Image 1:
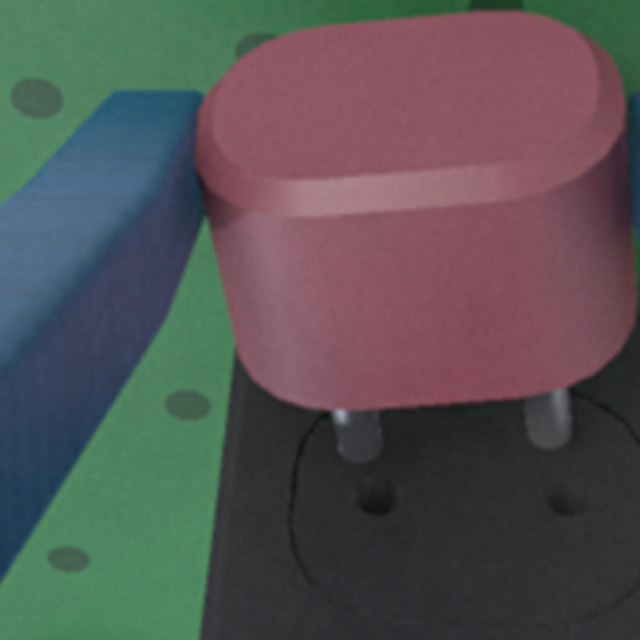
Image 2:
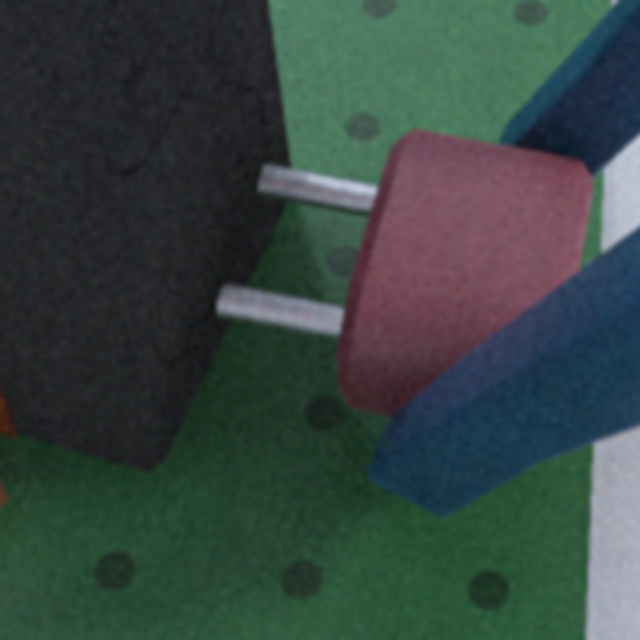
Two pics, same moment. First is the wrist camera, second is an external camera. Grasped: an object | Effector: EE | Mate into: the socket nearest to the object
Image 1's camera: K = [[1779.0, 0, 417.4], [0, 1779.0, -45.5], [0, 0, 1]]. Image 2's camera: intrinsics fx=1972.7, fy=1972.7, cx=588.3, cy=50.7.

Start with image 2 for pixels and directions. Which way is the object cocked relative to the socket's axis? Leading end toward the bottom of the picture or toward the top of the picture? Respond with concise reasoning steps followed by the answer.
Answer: Leading end at (239, 238)
30 mm back along its center line: (462, 281)
If it were straight, that would be at (455, 298)
The difference has a component of 17.4 px toward the top of the picture
At about 7.74 px/mm, that's 17.4 / 7.74 = 2.2 mm
Its rear end leans asin(2.2 / 30) = 4° that way, so its leading end points toward the bottom of the picture
So: down
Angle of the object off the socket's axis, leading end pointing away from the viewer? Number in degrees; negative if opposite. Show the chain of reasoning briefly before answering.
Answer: If it were straight, the object would be seen about 73° from end-on
It's seen about 79° from end-on
Its rear end leans 79 - 73 = 6° away from the viewer, so its leading end points toward the viewer
So: -6
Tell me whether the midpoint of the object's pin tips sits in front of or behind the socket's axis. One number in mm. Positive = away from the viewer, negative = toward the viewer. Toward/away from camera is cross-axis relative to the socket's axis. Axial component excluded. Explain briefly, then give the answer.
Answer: Image 2: leading end at (239, 238), socket at (211, 224)
Image 1: leading end at (455, 442), socket at (473, 495)
Let g be the gap along the axis, d the offset away from image 2's camera, and s the offset downward in image 2
s ≈ 0.7 mm
In image 2 it looks 4.0 mm out along the axis: 0.95 g + 0.3 d = 4.0
In image 1 it looks -1.9 mm across the axis (right is positive): -0.53 d + 0.85 s = -1.9
Solving: g = 2.7 mm, d = 4.7 mm
So: 4.7
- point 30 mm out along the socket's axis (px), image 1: (478, 280)
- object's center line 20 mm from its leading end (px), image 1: (434, 295)
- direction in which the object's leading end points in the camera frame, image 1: [0.11, 0.84, 0.54]
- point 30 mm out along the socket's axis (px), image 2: (429, 285)
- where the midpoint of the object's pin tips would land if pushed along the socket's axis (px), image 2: (219, 232)
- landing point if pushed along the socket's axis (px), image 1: (455, 460)
